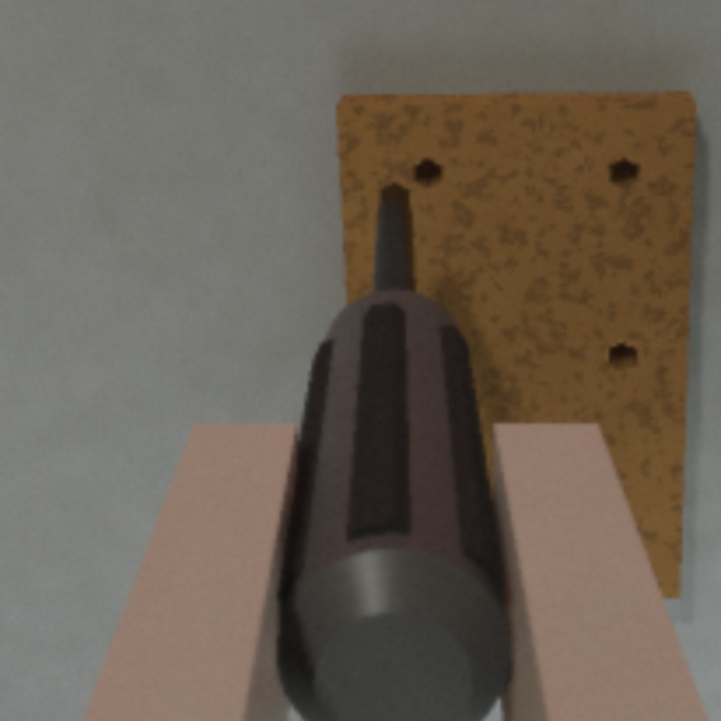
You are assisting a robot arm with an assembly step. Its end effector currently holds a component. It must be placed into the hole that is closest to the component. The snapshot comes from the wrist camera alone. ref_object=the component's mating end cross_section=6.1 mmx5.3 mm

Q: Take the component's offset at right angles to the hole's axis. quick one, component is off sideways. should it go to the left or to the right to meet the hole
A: to the right
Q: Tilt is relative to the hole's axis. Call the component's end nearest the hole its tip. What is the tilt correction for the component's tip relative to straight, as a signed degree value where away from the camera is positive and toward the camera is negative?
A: -6°
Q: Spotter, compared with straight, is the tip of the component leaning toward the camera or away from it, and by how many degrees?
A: Away from the camera, 6°
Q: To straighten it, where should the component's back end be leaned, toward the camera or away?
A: It should be leaned away from the camera.
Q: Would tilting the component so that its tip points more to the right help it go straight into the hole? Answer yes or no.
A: yes
